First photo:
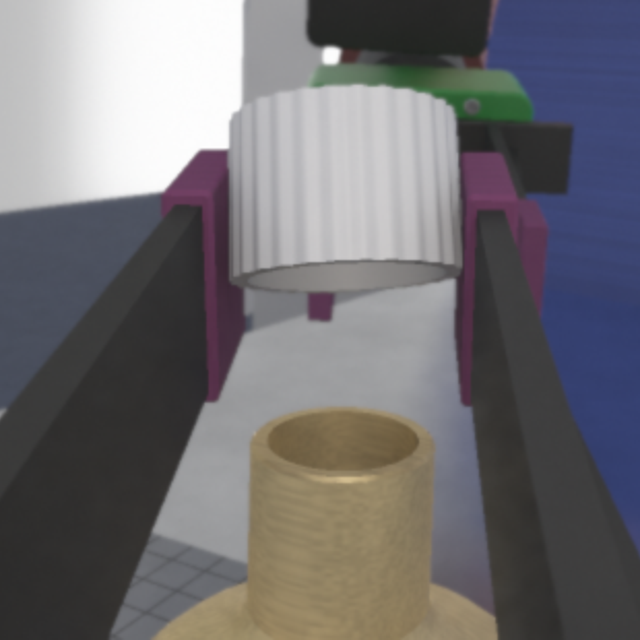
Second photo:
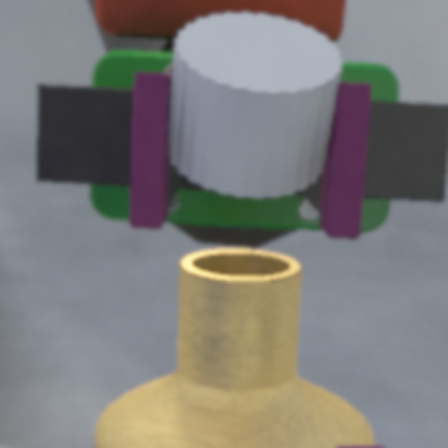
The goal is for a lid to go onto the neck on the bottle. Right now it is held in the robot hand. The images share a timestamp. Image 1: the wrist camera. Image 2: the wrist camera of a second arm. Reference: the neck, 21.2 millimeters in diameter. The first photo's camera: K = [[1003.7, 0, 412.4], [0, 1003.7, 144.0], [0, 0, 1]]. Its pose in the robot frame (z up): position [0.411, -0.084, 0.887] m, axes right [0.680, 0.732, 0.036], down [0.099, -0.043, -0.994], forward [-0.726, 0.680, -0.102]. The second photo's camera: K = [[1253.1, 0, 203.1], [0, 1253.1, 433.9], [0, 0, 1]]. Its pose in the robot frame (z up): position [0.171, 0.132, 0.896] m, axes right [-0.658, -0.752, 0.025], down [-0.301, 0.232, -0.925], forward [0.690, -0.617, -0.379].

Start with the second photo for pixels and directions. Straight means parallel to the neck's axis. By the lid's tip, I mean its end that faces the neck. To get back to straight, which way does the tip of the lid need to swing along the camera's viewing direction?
Toward the camera
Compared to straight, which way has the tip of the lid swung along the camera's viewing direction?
Away from the camera
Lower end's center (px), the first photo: [348, 277]
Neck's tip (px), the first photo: [343, 438]
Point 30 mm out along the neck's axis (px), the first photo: [351, 180]
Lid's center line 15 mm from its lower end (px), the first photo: [343, 149]
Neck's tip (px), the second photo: [240, 264]
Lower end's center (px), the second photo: [245, 154]
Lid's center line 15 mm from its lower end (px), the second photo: [256, 71]
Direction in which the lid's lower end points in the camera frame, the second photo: [-0.10, 0.72, 0.69]
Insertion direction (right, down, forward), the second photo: [-0.03, 0.92, 0.38]
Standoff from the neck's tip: 18.9 mm
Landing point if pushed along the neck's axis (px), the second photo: [240, 264]
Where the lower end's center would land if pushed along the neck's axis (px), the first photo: [343, 438]
